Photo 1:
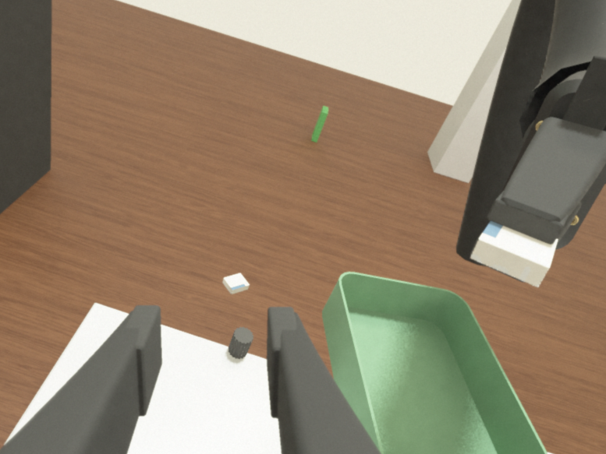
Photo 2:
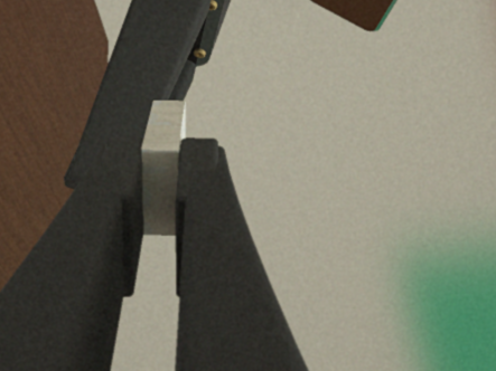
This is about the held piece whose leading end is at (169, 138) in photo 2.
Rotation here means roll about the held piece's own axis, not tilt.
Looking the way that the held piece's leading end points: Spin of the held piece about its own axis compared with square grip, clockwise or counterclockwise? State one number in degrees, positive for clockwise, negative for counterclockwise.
0
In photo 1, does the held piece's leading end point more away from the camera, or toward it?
toward
